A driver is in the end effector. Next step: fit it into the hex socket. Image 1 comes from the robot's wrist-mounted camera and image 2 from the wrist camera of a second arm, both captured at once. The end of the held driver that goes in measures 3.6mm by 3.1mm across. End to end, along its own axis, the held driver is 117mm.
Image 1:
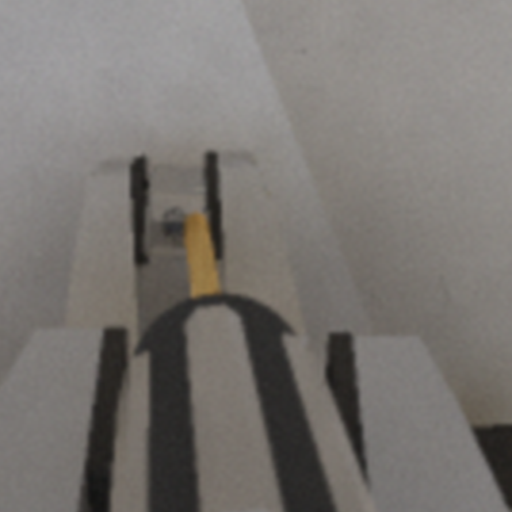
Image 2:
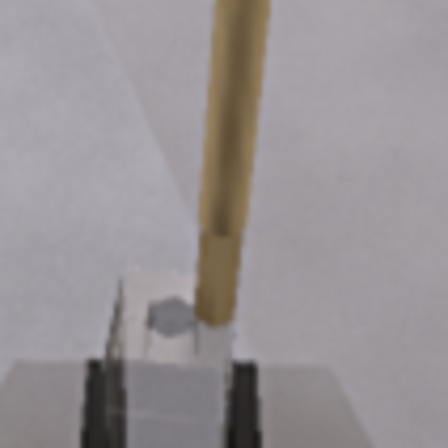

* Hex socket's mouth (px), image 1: (174, 226)
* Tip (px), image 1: (195, 222)
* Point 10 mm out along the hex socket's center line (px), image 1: (173, 242)
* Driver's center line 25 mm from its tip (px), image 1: (202, 268)
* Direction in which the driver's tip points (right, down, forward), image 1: [-0.04, -0.02, 1.00]
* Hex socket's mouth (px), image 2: (171, 317)
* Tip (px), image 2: (214, 312)
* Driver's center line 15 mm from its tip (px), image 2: (227, 168)
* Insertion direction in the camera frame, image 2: [0.01, 0.83, 0.56]
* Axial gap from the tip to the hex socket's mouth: 0 mm
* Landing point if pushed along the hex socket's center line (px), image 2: (214, 313)
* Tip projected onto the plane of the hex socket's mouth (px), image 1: (195, 222)

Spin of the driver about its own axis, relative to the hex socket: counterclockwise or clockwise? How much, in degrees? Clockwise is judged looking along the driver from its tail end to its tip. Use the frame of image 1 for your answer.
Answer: 3° counterclockwise

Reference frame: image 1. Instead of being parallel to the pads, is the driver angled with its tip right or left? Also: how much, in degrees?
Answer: 4° left

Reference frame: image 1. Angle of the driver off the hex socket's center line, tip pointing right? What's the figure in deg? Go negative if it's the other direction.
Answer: -2

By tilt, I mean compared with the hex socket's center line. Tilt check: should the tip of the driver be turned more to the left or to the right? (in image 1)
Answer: right

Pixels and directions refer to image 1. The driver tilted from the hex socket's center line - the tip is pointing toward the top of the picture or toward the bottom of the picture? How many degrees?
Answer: 0°
